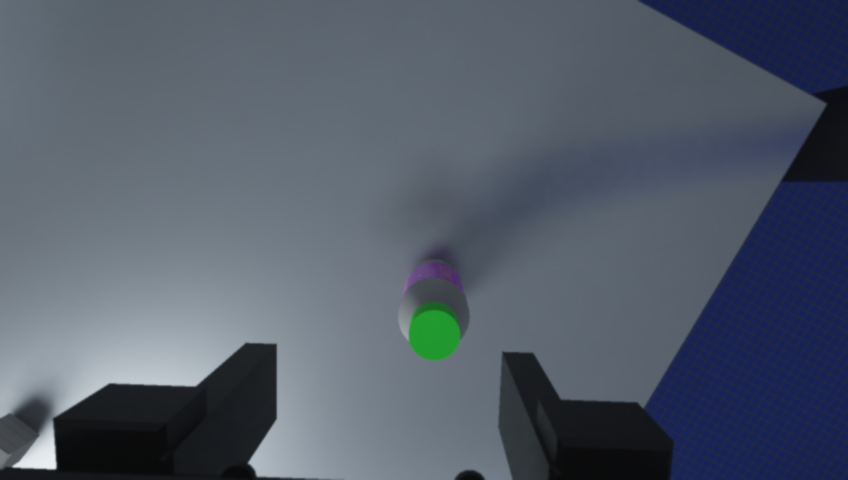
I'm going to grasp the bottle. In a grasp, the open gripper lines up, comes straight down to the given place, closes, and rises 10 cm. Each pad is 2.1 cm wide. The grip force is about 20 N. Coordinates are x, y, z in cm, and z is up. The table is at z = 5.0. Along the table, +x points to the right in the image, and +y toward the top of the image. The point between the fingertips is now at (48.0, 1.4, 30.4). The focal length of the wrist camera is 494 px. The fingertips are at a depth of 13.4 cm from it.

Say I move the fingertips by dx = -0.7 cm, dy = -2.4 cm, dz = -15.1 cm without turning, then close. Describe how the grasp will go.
A finger hits the bottle on the way in.

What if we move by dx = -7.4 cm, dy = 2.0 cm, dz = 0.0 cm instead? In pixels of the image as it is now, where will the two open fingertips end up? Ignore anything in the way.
(1, 307) and (223, 315)

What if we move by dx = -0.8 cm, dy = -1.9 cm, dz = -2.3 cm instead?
(279, 407) and (465, 414)
